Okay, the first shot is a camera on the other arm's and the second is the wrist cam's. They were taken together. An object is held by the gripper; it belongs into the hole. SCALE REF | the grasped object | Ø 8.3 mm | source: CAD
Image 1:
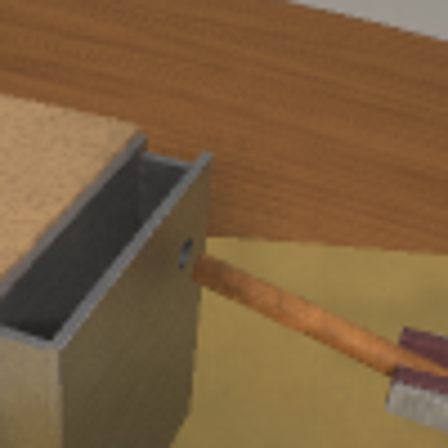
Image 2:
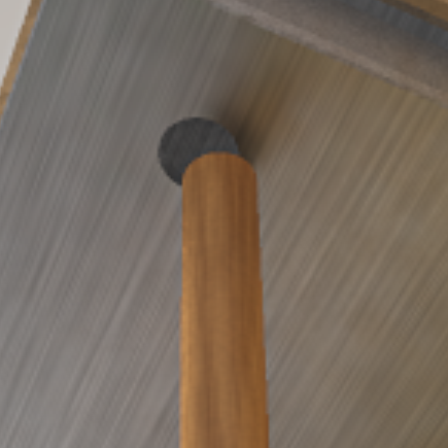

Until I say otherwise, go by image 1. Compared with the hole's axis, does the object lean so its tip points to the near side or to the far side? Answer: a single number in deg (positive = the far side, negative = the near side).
-1
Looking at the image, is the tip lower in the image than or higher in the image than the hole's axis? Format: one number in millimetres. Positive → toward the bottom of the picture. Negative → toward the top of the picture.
2.3
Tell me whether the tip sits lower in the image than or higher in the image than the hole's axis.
lower
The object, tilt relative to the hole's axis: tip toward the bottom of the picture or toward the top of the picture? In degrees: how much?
up, 9°
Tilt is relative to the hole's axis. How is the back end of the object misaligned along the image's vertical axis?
Tilted down
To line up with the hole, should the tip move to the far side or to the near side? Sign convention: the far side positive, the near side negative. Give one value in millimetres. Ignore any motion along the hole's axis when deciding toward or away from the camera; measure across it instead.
-1.8
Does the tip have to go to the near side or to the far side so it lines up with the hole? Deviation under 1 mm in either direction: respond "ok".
near side
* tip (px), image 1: [197, 266]
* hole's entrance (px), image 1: [185, 253]
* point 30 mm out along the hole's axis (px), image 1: [294, 284]
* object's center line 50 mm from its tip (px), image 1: [369, 349]
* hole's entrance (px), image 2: [198, 154]
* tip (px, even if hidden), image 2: [219, 180]
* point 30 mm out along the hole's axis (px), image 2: [167, 308]
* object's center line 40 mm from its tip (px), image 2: [225, 446]
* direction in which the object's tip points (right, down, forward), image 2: [-0.03, -0.75, 0.66]
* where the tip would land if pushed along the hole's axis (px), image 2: [222, 164]
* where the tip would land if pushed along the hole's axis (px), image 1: [184, 262]
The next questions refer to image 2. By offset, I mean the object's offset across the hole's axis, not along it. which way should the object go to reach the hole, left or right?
left
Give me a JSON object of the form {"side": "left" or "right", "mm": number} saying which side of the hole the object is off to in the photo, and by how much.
{"side": "right", "mm": 2.9}
